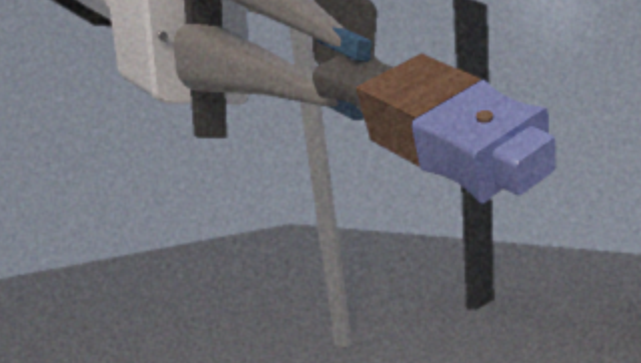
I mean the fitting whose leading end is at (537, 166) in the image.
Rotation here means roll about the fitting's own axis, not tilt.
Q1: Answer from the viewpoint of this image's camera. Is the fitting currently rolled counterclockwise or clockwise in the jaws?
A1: counterclockwise
